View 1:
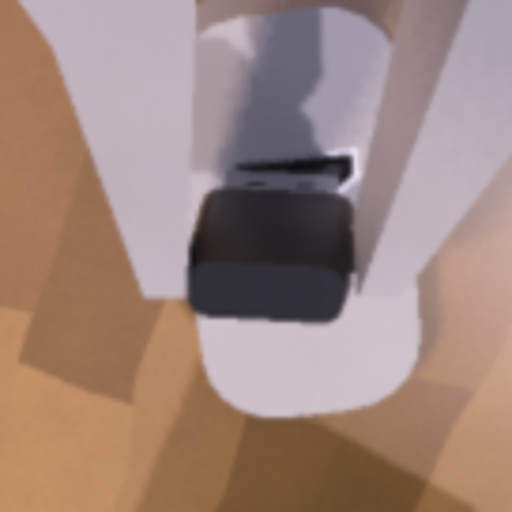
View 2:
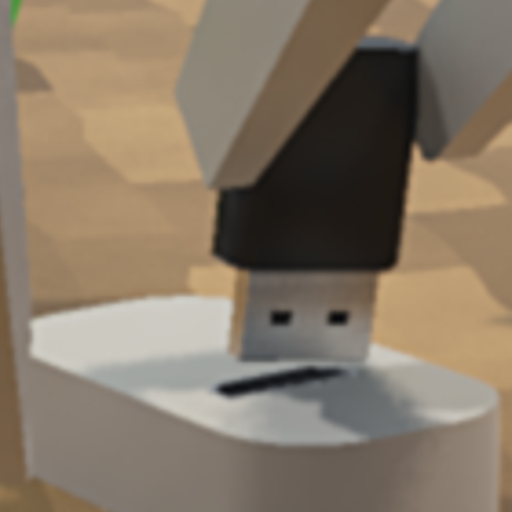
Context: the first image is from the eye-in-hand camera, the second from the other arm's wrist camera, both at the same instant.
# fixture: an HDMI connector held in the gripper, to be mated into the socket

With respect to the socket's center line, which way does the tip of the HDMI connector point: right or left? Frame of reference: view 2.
left
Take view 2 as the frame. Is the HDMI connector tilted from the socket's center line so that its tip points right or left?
left
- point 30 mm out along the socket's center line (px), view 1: (318, 286)
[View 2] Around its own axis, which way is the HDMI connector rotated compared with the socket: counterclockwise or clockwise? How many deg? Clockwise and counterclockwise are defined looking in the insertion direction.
clockwise, 8°
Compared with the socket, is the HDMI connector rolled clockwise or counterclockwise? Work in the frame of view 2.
clockwise
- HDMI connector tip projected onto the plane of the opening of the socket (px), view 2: (293, 375)
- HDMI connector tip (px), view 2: (293, 355)
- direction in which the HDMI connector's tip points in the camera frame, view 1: [0.13, -0.46, 0.88]
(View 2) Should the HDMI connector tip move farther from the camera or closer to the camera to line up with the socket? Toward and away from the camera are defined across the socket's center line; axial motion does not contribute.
closer
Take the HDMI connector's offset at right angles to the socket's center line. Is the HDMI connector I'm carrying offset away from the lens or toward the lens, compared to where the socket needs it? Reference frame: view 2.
It's offset away from the lens.
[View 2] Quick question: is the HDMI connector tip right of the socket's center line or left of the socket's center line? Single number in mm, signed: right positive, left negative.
1.6
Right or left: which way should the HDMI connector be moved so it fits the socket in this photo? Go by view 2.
left
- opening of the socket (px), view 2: (277, 380)
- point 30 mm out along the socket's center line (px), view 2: (273, 68)
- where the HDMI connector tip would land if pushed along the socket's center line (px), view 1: (281, 182)
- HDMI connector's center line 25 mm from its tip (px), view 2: (324, 97)
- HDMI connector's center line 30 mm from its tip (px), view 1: (265, 291)
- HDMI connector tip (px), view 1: (282, 189)
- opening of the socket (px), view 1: (297, 177)
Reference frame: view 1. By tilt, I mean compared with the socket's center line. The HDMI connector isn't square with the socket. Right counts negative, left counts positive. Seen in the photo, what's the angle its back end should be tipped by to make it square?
-7°
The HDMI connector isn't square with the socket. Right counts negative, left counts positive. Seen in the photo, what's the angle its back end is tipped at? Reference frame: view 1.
7°
